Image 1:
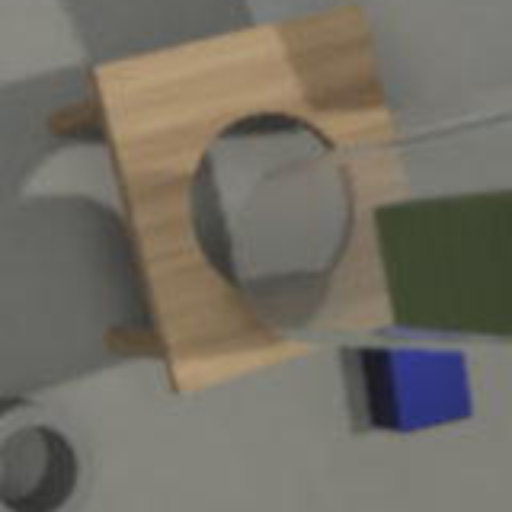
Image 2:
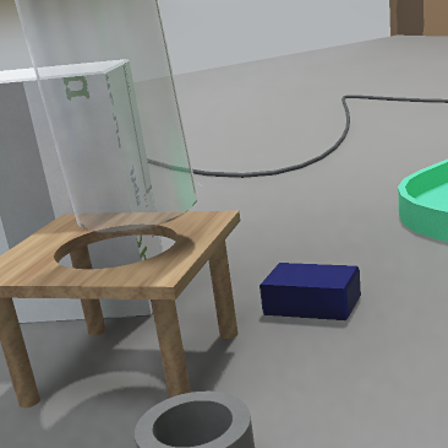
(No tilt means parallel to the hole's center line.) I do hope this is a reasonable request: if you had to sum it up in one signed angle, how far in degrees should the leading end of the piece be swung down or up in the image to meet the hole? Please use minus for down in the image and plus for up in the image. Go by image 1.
+2°
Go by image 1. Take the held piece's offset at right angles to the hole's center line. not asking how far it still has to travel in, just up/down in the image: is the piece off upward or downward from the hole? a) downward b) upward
a
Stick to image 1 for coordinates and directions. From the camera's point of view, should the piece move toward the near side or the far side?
Toward the near side.
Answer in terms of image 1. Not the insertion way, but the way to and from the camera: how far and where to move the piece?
1.0 mm closer to the camera
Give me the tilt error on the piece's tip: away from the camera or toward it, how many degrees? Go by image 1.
Away from the camera, 2°
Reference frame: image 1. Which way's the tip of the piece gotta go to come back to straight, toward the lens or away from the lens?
Toward
